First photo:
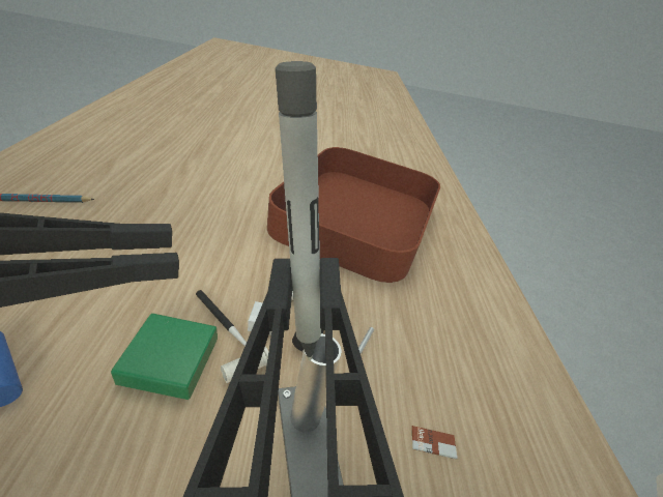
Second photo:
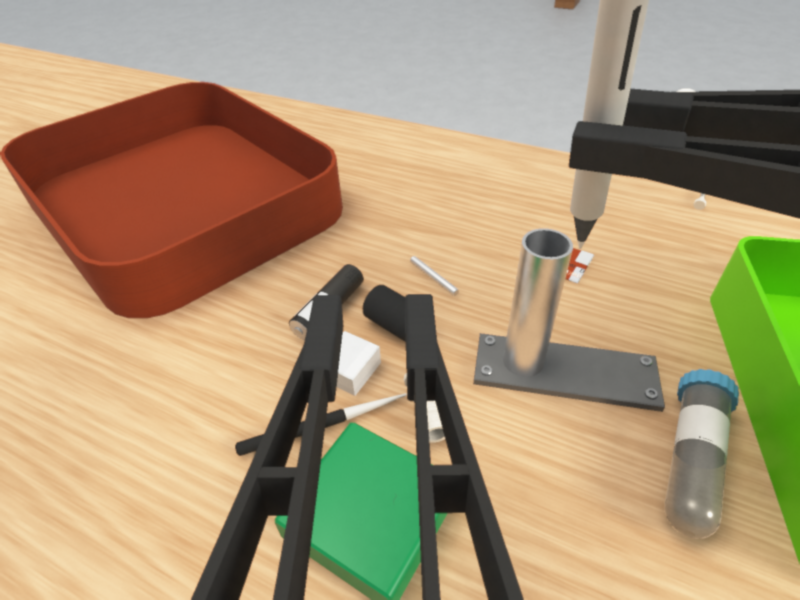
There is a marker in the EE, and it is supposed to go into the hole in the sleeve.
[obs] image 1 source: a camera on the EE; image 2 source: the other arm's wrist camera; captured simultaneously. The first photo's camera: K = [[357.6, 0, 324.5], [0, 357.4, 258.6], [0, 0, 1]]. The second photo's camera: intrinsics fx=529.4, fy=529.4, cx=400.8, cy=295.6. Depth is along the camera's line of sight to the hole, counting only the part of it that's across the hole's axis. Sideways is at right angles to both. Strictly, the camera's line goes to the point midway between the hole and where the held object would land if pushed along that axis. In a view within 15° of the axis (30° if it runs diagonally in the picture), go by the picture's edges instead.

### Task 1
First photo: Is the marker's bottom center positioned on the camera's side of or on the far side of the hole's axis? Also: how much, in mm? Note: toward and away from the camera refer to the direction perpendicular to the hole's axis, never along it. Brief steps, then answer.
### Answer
The first photo: bottom at [309, 360], hole at [322, 349]
The second photo: bottom at [580, 247], hole at [547, 243]
Let g be the gap along the axis, d the offset away from the first photo's camera, and s the offset to the right in the first photo
s ≈ -4.8 mm
In the first photo it looks -6.8 mm out along the axis: 0.61 g + 0.79 d + 0.02 s = -6.8
In the second photo it looks 11.7 mm across the axis (right is positive): -0.96 d + 0.28 s = 11.7
Solving: g = 6.6 mm, d = -13.6 mm
Answer: Camera's side, 13.6 mm
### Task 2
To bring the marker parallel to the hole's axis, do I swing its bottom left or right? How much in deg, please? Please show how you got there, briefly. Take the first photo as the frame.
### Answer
Bottom at [309, 360]
50 mm back along its center line: [305, 280]
If it were straight, that would be at [326, 285]
The difference has a component of 21.7 px left
At about 2.55 px/mm, that's 21.7 / 2.55 = 8.5 mm
Its rear end leans asin(8.5 / 50) = 10° that way, so its bottom points right
Answer: Left, 10°
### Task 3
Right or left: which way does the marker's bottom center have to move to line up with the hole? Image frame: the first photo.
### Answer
Right
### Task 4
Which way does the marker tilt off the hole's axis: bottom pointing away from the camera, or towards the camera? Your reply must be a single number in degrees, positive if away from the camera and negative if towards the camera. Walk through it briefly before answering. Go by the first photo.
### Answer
Bottom at [309, 360]
50 mm back along its center line: [305, 280]
If it were straight, that would be at [326, 285]
The difference has a component of 1.5 px away from the camera
At about 1.74 px/mm, that's 1.5 / 1.74 = 0.9 mm
Its rear end leans asin(0.9 / 50) = 1° that way, so its bottom points towards the camera
Answer: -1
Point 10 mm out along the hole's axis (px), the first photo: [325, 336]
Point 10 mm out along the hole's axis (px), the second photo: [551, 222]
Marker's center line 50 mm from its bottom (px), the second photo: [601, 130]
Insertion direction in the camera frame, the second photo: [0.03, 0.72, 0.69]
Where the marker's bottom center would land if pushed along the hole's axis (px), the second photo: [576, 262]
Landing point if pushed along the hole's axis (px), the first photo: [308, 368]
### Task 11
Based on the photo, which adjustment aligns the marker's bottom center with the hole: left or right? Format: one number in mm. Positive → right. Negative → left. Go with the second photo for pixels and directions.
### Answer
-12.0
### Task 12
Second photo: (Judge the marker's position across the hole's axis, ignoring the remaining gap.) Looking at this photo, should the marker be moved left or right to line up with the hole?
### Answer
It should be moved left.
